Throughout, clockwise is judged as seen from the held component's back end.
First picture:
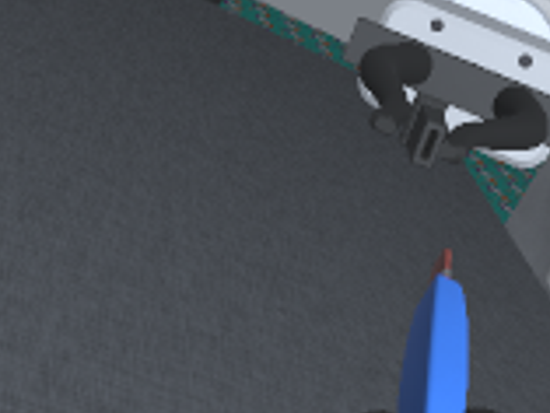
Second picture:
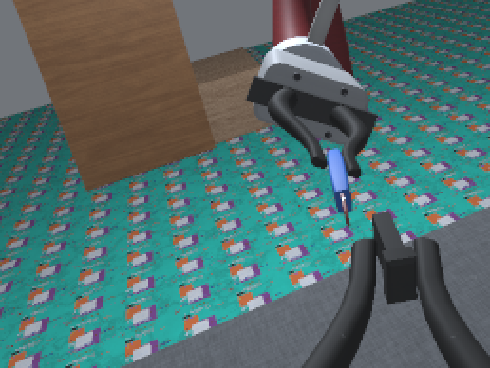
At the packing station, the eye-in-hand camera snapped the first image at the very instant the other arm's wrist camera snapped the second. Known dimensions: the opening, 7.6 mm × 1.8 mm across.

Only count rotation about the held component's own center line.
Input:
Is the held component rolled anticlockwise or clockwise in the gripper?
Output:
Clockwise
